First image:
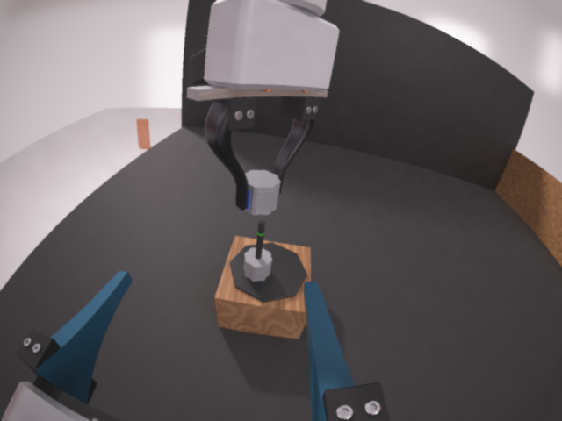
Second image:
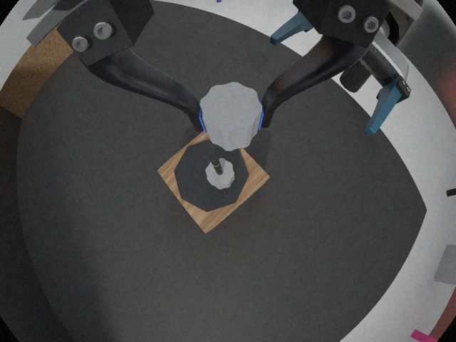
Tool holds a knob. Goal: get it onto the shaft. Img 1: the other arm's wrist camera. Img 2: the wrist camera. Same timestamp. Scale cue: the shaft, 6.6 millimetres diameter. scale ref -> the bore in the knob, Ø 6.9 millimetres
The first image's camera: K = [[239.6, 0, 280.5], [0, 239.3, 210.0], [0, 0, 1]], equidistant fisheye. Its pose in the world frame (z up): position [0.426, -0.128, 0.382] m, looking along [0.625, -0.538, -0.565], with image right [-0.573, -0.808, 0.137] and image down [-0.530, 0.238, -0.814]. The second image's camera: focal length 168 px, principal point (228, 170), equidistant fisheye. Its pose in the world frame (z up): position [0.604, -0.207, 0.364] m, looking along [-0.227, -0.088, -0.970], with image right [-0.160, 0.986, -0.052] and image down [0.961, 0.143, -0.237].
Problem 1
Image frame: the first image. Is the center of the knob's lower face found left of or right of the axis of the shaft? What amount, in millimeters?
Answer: Left, 5 mm
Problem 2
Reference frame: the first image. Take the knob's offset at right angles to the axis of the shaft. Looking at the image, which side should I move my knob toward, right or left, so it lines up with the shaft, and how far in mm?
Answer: Right, 5 mm
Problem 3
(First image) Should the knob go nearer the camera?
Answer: No
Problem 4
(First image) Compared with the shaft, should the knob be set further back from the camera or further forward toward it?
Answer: Further back
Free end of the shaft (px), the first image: (262, 221)
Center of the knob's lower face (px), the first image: (258, 204)
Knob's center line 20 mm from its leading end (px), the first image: (260, 182)
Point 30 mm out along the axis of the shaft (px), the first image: (265, 193)
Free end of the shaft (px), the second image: (213, 157)
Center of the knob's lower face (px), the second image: (232, 128)
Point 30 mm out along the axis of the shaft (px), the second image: (206, 140)
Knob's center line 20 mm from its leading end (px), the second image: (230, 108)
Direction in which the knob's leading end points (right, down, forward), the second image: [0.05, 0.24, 0.97]
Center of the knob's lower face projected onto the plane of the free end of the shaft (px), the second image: (233, 146)
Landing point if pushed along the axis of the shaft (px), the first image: (255, 232)
